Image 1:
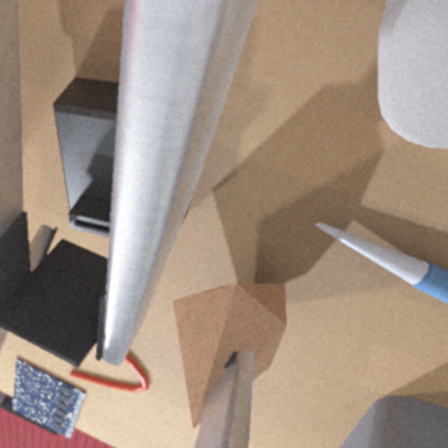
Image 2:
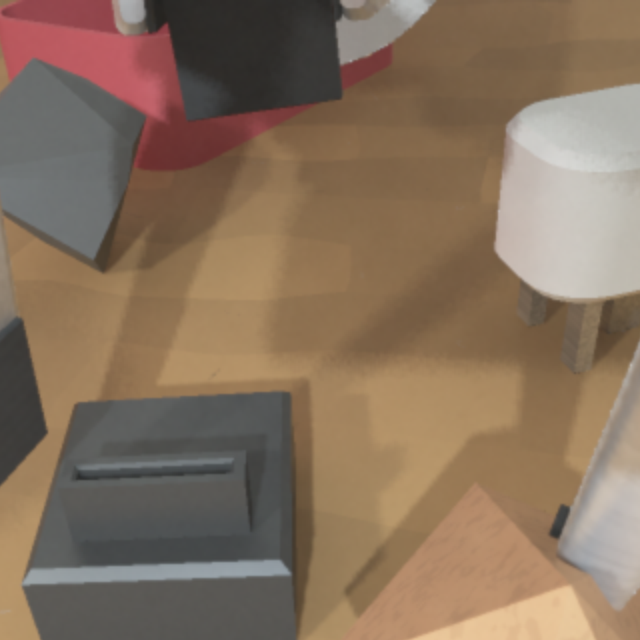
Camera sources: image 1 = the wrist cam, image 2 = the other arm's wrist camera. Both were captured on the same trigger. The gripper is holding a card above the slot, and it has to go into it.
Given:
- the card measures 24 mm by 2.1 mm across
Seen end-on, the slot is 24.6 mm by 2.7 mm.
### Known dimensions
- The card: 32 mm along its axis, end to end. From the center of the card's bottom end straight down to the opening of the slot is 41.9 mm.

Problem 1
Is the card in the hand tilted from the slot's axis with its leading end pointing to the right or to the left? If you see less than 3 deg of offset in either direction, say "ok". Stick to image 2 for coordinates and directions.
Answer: Right
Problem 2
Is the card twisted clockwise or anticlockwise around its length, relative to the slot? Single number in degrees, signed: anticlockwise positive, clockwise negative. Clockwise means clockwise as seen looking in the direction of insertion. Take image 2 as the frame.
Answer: -6.8
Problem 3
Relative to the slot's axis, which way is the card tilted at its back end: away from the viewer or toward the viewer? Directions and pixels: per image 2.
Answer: Away
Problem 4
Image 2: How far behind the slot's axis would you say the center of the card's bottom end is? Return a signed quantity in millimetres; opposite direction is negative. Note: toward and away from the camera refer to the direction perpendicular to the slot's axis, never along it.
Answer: +30.7
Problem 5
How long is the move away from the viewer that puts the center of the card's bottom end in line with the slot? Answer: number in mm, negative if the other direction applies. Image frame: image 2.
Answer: -30.7
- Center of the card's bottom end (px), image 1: (101, 257)
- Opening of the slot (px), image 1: (105, 229)
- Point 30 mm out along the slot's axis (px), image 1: (69, 288)
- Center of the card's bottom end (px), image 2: (263, 109)
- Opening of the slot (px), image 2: (152, 469)
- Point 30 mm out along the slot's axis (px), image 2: (119, 296)
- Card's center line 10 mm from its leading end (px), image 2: (253, 36)
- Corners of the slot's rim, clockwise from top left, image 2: (77, 467), (230, 460), (229, 470), (74, 478)
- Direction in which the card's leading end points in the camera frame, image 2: [0.17, 0.78, 0.60]
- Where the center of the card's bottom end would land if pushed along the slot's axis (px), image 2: (280, 349)
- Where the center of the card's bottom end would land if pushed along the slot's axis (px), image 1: (158, 162)
